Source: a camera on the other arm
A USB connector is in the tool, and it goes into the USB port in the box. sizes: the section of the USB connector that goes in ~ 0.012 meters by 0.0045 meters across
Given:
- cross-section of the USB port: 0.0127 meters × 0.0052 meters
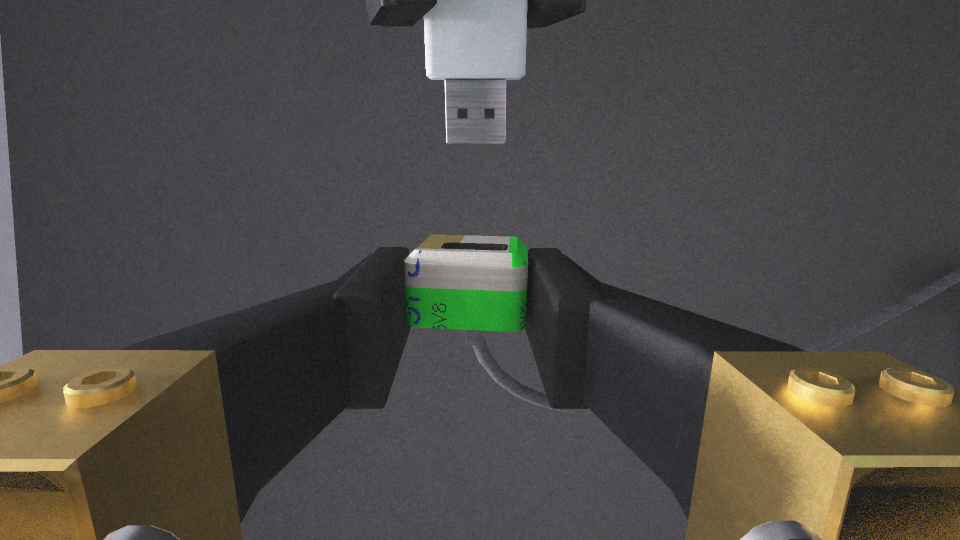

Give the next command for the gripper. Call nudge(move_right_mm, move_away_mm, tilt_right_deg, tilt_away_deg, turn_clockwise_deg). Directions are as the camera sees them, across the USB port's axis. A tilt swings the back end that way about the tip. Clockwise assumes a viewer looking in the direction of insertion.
nudge(0.0, -1.1, 1, 5, 8)
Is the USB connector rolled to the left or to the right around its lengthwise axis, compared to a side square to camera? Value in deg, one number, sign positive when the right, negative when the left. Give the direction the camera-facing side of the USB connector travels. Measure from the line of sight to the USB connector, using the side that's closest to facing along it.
3
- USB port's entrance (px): (474, 246)
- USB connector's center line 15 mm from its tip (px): (475, 62)
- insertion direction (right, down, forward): [-0.01, 0.97, 0.25]
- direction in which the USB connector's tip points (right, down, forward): [0.00, 0.94, 0.34]
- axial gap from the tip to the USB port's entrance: 21.4 mm
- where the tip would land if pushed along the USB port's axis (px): (474, 245)
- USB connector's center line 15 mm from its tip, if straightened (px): (476, 63)
